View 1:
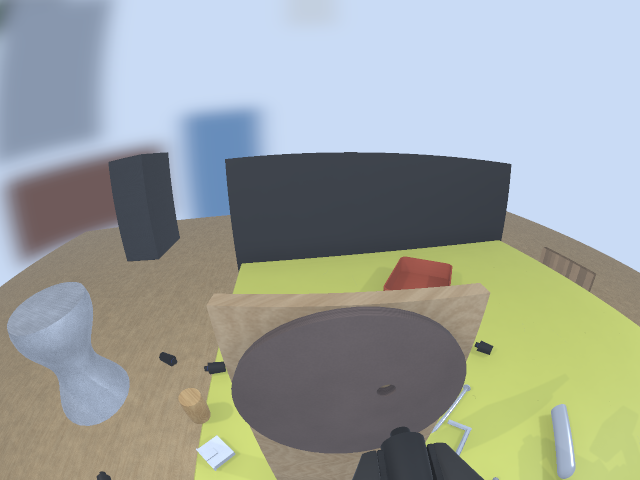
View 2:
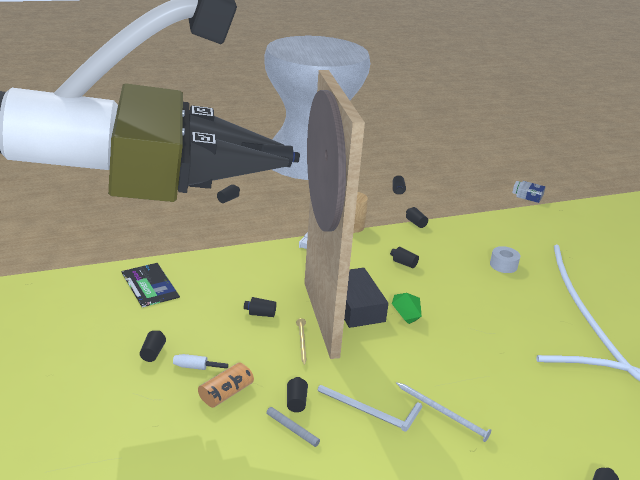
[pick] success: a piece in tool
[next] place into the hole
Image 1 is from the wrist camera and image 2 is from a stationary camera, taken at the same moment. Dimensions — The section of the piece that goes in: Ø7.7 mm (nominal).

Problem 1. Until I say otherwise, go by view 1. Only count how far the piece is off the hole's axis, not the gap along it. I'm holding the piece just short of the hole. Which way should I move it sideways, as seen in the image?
Left.
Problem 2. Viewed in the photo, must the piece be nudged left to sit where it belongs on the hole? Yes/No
Yes
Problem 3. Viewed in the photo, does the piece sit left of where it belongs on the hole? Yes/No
No
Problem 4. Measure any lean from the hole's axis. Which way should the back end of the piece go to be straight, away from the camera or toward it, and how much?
Away from the camera, 8.1 degrees.
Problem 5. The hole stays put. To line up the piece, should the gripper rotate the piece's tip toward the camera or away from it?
Rotate the tip 8.1° toward the camera.
